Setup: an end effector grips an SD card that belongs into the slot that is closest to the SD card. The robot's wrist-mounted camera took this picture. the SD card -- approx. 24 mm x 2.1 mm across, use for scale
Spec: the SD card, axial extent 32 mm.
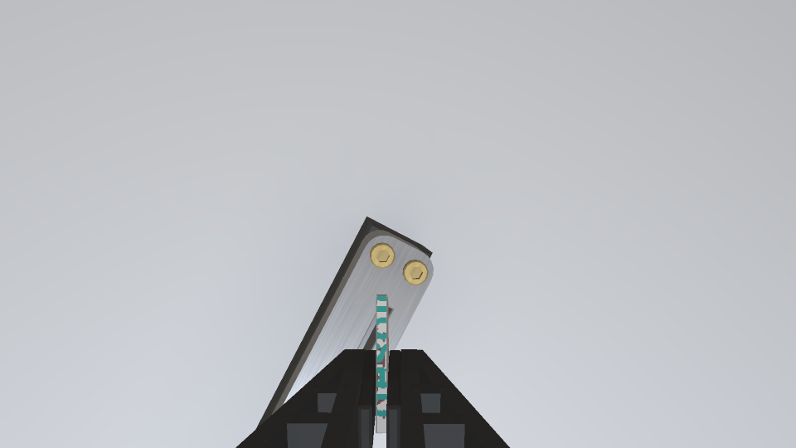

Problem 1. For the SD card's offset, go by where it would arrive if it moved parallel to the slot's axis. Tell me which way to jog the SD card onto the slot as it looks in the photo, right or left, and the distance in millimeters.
Left, 4.1 millimeters
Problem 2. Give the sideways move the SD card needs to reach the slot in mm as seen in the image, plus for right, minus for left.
-4.1 mm
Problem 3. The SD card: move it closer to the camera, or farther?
Farther
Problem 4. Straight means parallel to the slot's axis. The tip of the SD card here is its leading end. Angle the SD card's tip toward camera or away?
toward
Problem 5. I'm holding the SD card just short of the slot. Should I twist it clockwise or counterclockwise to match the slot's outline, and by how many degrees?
Clockwise, 27 degrees.
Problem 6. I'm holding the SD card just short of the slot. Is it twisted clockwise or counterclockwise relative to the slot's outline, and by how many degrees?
Counterclockwise, 27 degrees.
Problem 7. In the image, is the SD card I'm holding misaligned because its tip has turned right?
Yes
